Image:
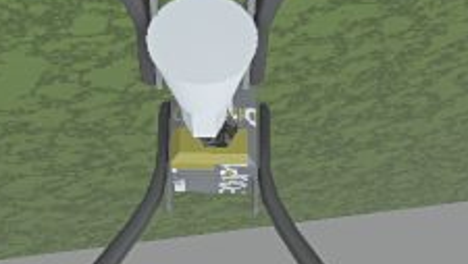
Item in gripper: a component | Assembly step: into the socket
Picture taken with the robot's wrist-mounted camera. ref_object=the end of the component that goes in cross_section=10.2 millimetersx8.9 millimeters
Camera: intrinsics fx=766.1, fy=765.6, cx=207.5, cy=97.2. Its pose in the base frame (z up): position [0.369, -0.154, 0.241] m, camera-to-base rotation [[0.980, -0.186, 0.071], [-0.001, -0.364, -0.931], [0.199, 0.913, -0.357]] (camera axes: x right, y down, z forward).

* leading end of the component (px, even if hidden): (204, 119)
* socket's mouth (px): (216, 127)
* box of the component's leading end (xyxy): [185, 103, 223, 136]
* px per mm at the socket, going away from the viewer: 3.9
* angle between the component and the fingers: 17°
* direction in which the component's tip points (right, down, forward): [0.00, 0.35, 0.94]
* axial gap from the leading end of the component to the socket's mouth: 0.64 cm
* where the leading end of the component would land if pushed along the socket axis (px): (204, 128)
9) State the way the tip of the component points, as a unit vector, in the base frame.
[0.01, -1.00, -0.02]
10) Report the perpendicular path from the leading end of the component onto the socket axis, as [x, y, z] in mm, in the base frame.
[2.8, 0.0, 0.5]
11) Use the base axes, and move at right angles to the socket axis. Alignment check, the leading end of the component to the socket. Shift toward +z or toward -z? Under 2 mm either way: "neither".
neither
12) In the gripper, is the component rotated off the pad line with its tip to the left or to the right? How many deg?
right, 1°
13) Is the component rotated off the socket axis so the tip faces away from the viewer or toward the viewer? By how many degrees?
0°
